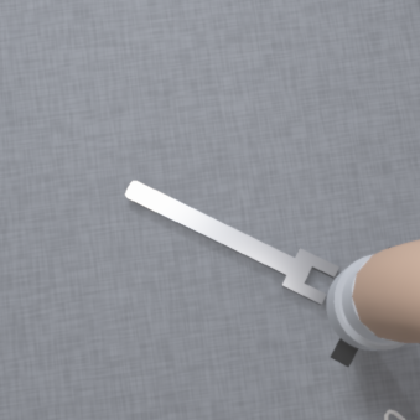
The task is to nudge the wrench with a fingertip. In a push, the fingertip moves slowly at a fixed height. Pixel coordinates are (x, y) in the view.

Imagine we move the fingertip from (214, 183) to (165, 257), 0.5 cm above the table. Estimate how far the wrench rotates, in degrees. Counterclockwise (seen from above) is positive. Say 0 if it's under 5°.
28
